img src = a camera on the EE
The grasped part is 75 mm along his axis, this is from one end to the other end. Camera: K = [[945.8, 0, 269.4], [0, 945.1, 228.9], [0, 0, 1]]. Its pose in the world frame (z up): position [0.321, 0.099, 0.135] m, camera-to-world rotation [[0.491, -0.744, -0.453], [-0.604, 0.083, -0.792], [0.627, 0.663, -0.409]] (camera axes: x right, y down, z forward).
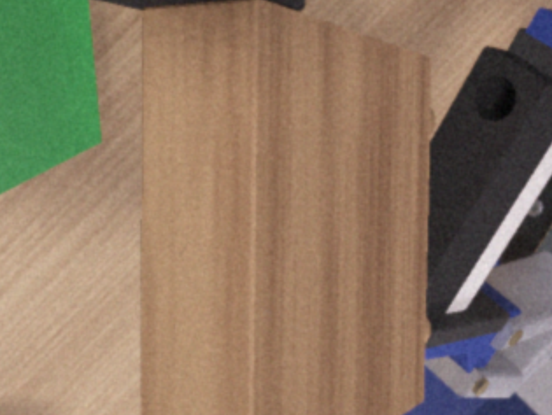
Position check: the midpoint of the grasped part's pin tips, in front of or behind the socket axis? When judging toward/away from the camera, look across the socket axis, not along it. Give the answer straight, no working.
Behind
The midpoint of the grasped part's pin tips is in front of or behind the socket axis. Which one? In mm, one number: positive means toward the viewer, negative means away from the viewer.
-4.3
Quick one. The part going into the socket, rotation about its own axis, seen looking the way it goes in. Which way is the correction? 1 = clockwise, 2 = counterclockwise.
1
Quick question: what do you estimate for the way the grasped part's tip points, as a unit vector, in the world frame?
[-0.13, -0.99, -0.10]
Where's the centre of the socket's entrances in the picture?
(442, 189)
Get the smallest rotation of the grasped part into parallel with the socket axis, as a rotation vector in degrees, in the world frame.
[-10, 1, 8]
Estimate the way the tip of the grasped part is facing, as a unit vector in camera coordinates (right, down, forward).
[0.47, -0.05, 0.88]
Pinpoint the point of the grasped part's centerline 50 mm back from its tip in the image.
(292, 242)
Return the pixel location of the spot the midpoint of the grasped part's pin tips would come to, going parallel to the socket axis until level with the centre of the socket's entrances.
(422, 224)
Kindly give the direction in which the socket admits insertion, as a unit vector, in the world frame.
[0.00, -1.00, 0.08]
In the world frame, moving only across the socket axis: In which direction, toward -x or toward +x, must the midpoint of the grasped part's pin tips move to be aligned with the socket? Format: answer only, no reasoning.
+x
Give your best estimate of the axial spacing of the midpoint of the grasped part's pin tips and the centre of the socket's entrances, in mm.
2.8 mm
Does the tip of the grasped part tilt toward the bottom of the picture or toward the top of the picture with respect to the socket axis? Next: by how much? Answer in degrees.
Up, 1.3°
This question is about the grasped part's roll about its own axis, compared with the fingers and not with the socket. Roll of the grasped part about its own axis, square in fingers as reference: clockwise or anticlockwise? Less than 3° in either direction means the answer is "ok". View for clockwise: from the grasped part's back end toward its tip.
ok
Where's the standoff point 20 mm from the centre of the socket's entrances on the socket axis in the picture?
(380, 188)
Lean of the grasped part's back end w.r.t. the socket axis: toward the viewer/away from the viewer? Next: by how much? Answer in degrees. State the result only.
Toward, 12.8°
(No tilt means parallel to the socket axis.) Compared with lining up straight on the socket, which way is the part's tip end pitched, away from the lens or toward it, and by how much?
Away from the lens, 12.8°
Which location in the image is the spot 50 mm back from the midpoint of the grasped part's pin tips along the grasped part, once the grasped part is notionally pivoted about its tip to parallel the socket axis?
(227, 234)
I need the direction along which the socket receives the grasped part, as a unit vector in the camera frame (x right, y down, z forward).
[0.65, -0.03, 0.76]
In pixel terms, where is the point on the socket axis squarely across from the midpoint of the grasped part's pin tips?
(434, 188)
